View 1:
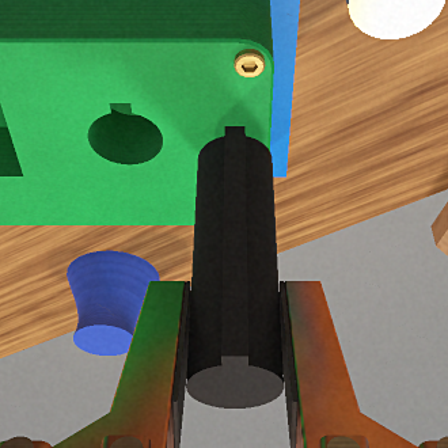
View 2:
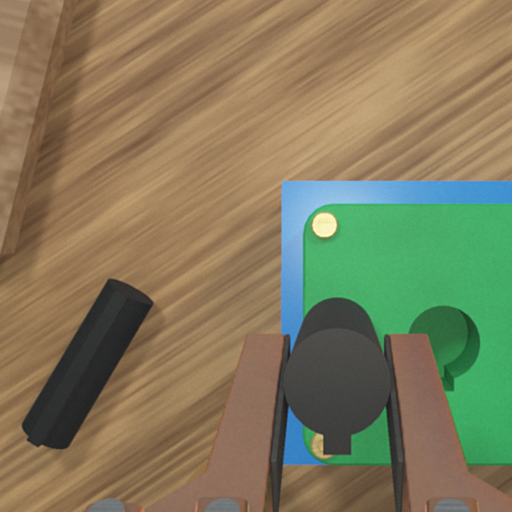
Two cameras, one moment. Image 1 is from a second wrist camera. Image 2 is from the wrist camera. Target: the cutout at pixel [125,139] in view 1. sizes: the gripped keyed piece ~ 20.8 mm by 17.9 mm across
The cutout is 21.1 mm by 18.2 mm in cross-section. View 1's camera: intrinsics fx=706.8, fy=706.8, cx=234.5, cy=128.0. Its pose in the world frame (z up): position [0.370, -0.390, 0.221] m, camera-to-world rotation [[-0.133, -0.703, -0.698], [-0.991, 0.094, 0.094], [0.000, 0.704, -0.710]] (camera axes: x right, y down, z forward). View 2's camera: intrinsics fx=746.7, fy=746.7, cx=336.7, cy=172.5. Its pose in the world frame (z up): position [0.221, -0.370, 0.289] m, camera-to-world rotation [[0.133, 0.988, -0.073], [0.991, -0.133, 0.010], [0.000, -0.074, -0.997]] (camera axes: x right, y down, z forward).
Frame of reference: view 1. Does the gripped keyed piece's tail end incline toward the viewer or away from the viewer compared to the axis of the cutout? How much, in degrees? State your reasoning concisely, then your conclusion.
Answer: Tip at x=235, y=161
50 mm back along its center line: x=235, y=355
If it were straight, that would be at x=235, y=355
The difference has a component of 0.0 px away from the viewer
At about 2.6 px/mm, that's 0.0 / 2.6 = 0.0 mm
Its tail end leans asin(0.0 / 50) = 0° that way
Answer: 0°
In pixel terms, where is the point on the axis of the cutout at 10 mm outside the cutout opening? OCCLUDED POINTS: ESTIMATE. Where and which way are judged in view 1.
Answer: x=120, y=170
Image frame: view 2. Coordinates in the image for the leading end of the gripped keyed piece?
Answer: x=337, y=334
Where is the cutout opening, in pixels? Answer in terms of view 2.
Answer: x=443, y=342
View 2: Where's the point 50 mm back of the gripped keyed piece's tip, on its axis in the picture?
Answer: x=337, y=375
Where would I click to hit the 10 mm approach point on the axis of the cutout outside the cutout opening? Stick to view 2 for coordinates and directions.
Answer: x=449, y=349
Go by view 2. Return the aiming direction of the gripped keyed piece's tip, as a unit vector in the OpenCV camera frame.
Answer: [0.00, 0.07, 1.00]
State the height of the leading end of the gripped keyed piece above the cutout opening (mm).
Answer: 4.7 mm
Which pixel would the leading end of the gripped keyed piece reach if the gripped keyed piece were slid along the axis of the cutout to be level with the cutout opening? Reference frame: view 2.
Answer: x=337, y=331
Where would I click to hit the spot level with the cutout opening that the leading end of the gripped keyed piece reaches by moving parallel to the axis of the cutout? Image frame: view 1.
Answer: x=235, y=146
